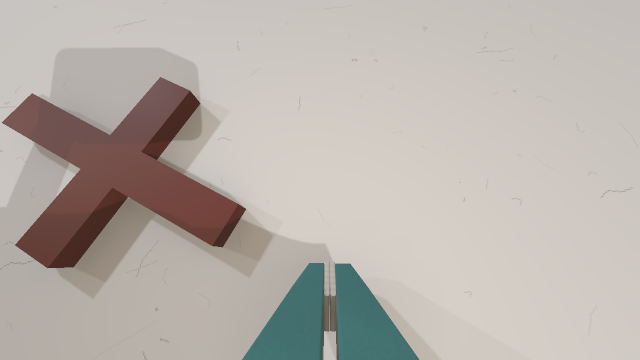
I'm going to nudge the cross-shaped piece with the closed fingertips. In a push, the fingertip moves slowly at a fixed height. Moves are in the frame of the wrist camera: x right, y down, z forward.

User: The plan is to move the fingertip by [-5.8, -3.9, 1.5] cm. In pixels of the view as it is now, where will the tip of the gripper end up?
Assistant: [200, 178]

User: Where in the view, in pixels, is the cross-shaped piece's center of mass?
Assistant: [120, 164]

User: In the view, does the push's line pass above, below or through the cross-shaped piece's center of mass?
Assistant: Above it

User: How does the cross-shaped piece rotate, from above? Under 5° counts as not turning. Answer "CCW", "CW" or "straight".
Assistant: CCW

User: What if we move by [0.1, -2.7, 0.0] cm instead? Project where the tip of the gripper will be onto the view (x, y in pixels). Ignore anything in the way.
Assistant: [332, 209]
